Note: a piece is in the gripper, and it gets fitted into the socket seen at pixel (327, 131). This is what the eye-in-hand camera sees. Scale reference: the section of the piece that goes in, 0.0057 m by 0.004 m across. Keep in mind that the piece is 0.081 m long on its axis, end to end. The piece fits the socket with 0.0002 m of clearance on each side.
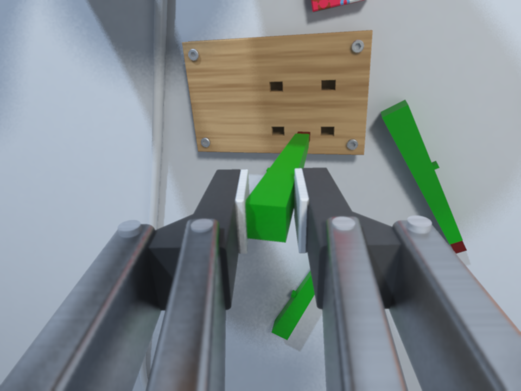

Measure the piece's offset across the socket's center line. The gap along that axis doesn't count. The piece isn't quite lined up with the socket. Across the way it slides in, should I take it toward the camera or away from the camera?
toward

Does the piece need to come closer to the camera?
Yes.

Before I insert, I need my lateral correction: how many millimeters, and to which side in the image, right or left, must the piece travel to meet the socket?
9.4 mm, right

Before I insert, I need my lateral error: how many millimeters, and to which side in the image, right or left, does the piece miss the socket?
9.4 mm, left

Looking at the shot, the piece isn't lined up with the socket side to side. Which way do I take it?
Right
